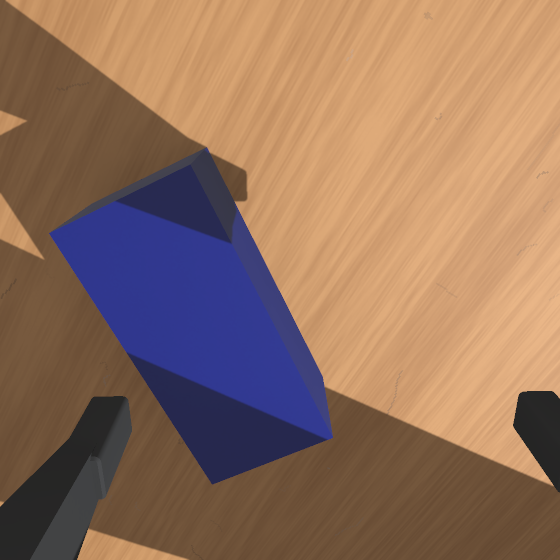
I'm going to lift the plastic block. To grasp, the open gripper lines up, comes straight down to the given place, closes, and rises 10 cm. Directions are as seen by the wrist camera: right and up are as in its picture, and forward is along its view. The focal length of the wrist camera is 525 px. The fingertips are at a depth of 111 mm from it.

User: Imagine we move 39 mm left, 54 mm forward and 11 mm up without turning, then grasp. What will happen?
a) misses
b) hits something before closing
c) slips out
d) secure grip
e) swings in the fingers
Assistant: d

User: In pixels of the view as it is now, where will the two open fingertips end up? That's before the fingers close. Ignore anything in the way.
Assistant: (56, 333) and (314, 331)

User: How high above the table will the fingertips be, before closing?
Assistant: 17 mm

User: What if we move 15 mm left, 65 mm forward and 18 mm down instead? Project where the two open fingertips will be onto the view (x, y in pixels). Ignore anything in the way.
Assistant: (140, 419) and (382, 415)

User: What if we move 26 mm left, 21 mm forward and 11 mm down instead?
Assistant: (51, 436) and (373, 432)

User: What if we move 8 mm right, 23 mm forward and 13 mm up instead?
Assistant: (187, 339) and (506, 336)

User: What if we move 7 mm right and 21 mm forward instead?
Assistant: (183, 392) and (507, 389)
